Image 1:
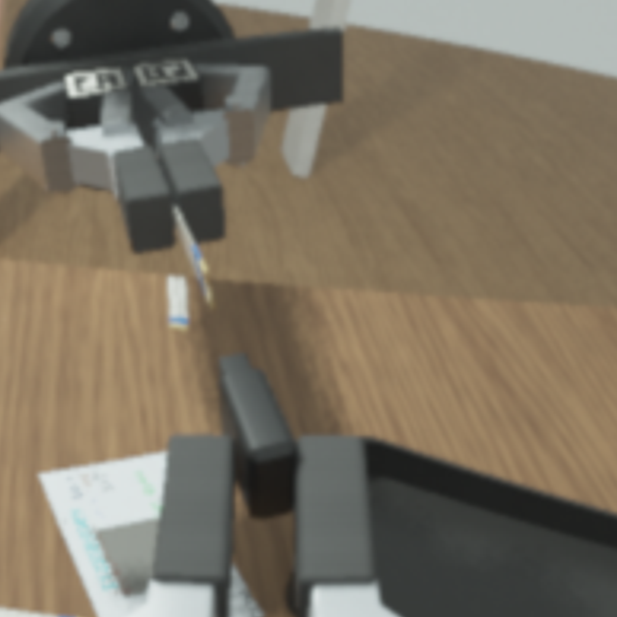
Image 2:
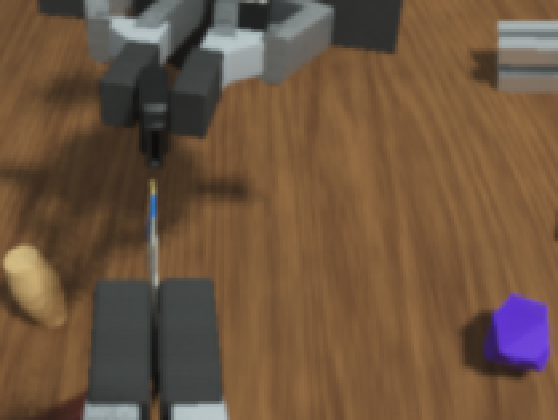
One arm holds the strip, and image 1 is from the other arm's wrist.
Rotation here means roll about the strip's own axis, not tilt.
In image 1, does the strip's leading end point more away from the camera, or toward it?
toward
